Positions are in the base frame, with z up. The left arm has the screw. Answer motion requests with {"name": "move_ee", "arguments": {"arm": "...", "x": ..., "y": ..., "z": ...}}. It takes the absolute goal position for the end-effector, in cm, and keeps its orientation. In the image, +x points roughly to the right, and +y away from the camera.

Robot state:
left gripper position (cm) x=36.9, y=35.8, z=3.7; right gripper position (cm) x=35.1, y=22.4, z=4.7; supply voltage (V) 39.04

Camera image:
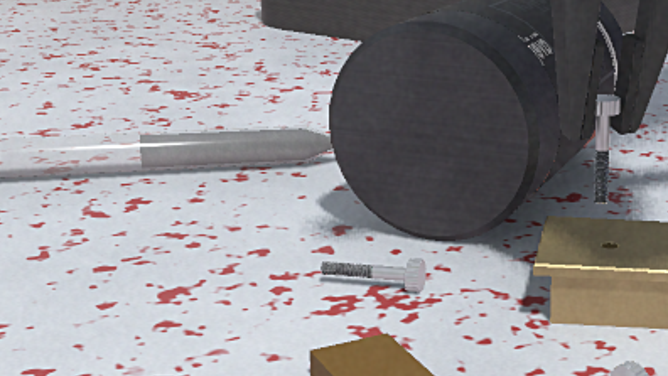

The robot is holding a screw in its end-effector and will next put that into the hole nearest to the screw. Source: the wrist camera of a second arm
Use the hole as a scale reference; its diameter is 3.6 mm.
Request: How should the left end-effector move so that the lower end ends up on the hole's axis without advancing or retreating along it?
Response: {"name": "move_ee", "arguments": {"arm": "left", "x": 37.1, "y": 35.5, "z": 3.7}}

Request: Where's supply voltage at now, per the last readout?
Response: 39.04 V

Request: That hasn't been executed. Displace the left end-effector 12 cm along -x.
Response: {"name": "move_ee", "arguments": {"arm": "left", "x": 24.9, "y": 35.8, "z": 3.7}}
